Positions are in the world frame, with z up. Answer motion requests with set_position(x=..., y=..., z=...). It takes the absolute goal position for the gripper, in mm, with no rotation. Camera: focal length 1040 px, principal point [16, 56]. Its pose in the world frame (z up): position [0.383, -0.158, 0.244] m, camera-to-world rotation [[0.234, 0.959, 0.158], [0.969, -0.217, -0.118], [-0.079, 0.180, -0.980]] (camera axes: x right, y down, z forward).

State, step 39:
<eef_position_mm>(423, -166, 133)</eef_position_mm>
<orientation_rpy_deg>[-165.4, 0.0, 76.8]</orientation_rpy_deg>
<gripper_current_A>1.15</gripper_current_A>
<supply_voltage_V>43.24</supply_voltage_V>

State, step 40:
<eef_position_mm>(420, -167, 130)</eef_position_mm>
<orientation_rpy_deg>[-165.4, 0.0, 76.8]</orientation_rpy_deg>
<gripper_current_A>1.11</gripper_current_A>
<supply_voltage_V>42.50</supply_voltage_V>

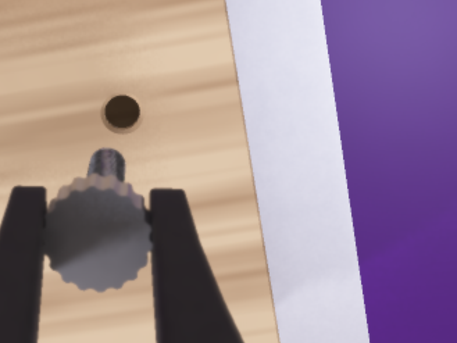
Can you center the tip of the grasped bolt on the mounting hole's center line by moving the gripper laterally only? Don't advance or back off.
set_position(x=422, y=-165, z=130)
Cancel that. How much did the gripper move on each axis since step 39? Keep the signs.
(-3, -1, -3)
